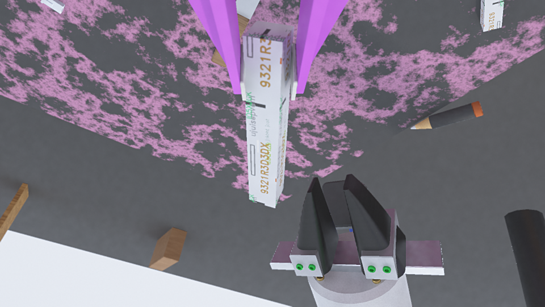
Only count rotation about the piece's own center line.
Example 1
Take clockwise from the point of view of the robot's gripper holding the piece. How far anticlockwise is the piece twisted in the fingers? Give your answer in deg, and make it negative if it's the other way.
-20
